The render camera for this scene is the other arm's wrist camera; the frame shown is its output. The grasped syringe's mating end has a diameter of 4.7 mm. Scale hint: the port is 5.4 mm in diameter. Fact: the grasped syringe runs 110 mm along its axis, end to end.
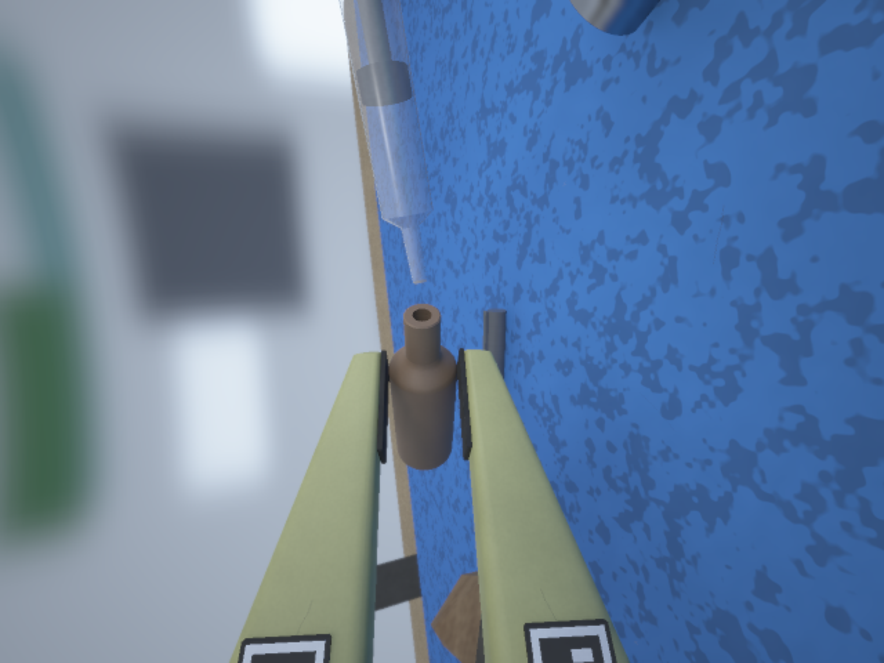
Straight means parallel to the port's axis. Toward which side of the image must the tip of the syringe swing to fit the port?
Left
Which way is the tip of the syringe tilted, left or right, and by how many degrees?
Right, 9 degrees
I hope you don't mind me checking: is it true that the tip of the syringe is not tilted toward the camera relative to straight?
No
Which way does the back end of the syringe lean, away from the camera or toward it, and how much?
Away from the camera, 25 degrees.
